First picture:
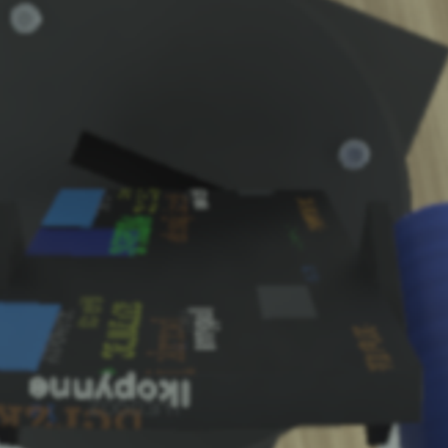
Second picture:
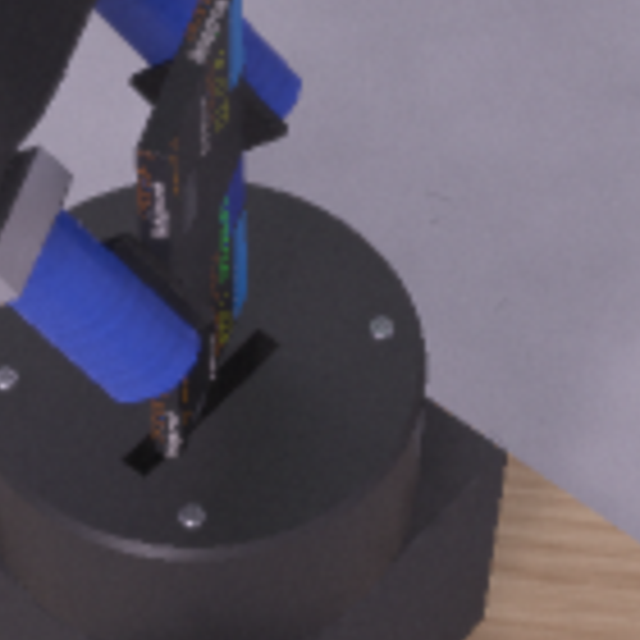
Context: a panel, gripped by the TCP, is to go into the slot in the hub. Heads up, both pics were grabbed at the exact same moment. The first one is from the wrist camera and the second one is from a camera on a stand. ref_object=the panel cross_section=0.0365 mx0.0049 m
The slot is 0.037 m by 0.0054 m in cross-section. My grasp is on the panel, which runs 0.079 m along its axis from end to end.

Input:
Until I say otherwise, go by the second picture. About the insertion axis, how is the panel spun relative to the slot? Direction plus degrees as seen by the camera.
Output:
CCW 22.8°
